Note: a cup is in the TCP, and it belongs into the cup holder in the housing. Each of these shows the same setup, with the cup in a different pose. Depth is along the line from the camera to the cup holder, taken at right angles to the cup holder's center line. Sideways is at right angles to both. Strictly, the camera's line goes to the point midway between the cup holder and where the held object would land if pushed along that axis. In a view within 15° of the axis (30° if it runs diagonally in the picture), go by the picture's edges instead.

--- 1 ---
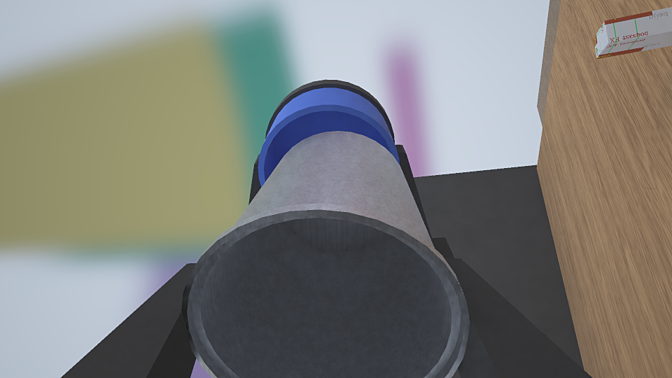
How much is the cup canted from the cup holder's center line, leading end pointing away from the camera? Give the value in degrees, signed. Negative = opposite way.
3
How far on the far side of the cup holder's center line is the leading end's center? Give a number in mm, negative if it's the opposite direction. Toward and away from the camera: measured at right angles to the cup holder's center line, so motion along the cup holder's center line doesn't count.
0
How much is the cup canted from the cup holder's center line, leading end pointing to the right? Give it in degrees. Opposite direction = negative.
3

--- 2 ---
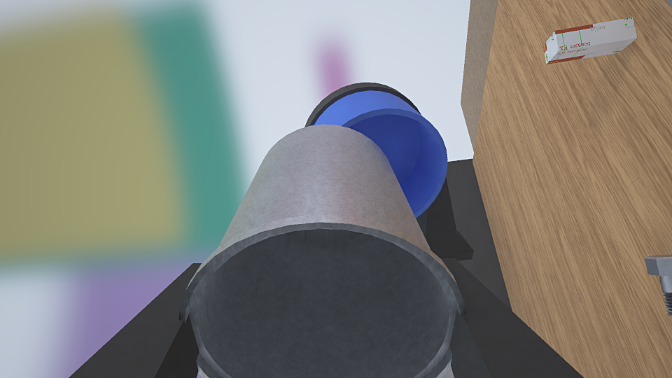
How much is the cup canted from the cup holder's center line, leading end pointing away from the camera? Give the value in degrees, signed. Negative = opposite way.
4
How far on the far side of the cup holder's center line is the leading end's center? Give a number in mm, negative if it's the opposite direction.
-12
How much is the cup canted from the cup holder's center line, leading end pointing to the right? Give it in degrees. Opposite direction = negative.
8

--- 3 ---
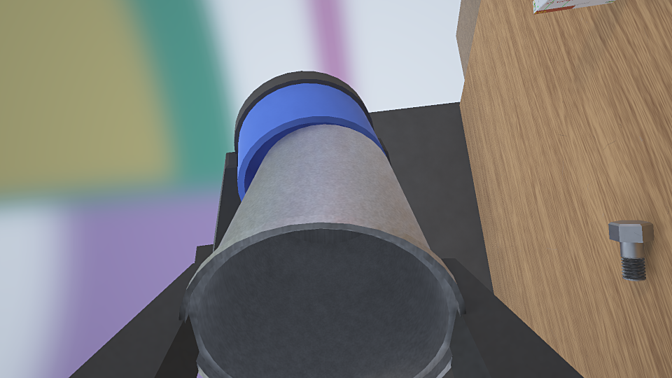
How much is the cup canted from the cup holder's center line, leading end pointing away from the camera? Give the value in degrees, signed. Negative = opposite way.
12
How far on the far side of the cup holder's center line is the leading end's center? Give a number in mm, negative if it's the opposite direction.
-2
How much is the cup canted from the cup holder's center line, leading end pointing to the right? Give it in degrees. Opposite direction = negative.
8

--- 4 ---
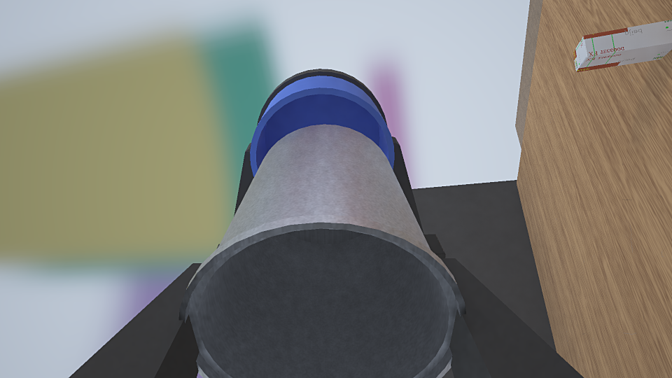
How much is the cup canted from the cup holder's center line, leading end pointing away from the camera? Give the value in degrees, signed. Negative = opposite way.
-3
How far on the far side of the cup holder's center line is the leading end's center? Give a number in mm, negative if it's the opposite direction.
3
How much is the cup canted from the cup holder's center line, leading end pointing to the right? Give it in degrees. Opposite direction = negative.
1

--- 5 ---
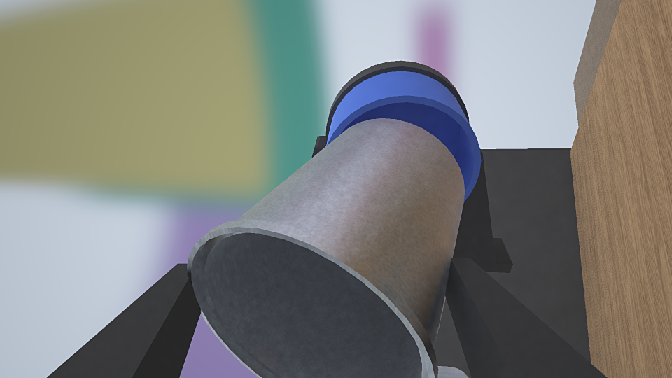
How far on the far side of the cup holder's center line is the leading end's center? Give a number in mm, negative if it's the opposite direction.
-1
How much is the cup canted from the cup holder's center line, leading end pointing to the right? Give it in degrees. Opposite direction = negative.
20

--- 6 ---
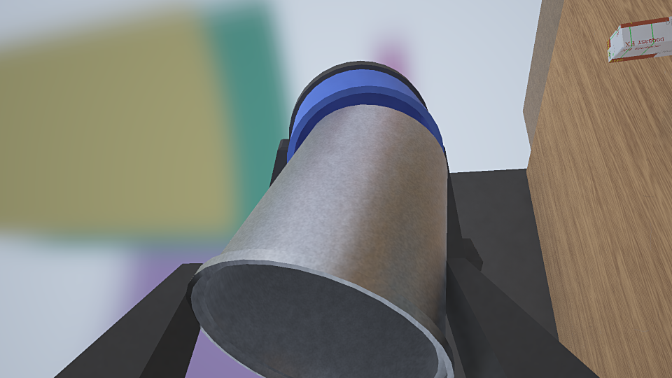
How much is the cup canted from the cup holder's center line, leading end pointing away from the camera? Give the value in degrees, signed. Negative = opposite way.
-8
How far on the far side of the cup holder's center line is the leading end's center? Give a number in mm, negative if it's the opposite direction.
-2
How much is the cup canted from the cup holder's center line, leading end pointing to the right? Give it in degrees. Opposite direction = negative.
20

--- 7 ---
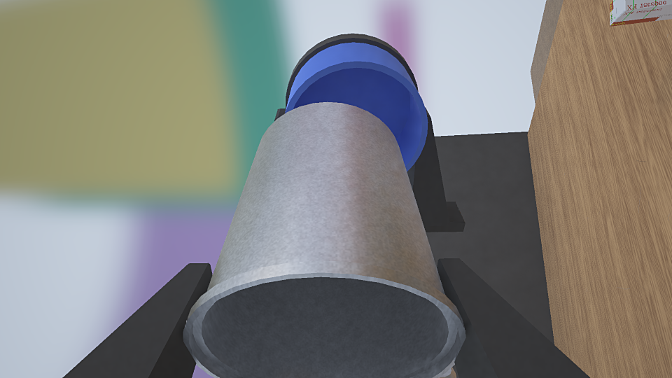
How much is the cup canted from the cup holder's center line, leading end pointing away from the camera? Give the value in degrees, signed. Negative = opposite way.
-7
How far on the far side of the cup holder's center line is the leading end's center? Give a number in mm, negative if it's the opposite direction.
-1
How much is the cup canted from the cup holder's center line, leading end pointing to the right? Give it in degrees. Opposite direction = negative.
1

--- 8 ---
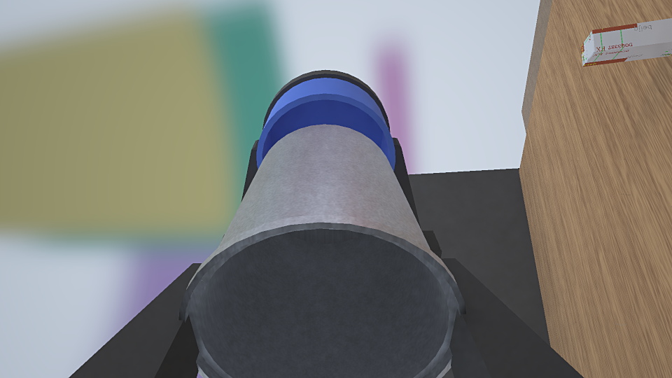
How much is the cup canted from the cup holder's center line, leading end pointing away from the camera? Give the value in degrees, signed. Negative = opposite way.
0
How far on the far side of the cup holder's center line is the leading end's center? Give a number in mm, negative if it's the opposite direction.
0
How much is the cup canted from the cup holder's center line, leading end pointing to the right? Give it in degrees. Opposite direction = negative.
0
